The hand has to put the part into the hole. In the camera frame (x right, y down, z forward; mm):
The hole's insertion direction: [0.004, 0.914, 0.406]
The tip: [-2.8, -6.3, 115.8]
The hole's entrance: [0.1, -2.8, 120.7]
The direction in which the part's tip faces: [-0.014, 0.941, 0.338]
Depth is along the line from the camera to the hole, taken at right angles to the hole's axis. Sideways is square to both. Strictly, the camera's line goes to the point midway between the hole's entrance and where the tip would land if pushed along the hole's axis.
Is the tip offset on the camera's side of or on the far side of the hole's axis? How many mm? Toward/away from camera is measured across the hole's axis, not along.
Camera's side, 3 mm

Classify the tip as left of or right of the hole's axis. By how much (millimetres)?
Left, 3 mm

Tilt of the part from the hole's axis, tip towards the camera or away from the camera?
Towards

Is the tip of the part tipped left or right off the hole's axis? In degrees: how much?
Left, 1.1 deg
